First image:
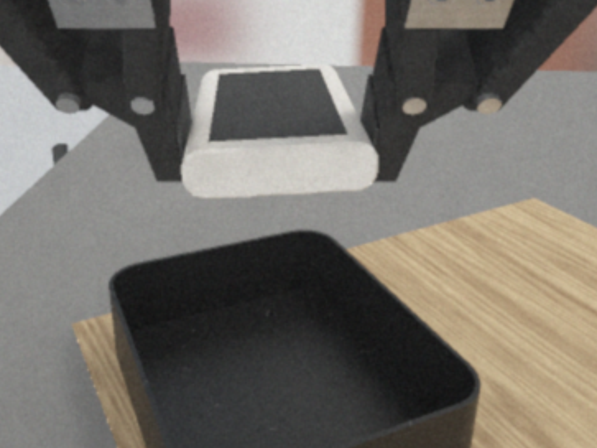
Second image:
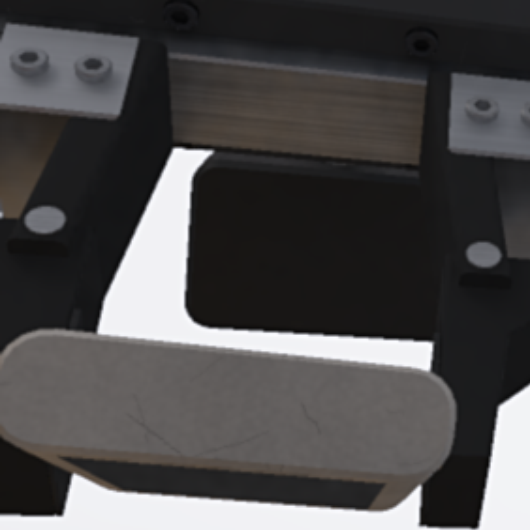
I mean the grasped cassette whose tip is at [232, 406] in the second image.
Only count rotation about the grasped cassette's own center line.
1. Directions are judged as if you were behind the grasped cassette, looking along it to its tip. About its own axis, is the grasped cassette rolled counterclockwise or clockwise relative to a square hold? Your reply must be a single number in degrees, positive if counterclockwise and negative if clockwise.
2.6
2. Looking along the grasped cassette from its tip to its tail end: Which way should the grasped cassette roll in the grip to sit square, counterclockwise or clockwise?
Counterclockwise
